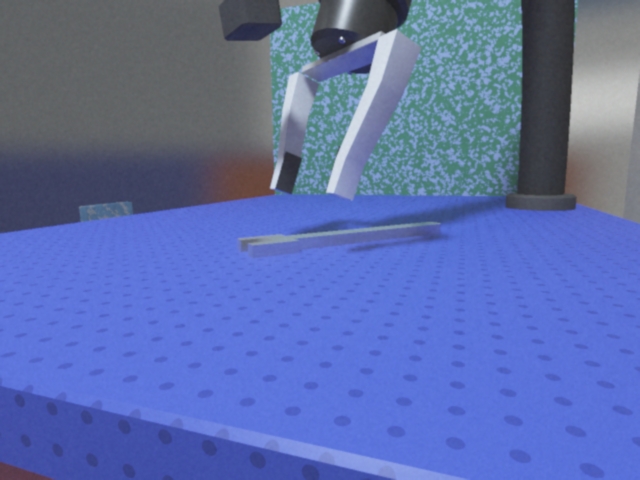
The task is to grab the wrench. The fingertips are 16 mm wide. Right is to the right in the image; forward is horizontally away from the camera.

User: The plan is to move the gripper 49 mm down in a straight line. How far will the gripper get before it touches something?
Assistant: About 39 mm
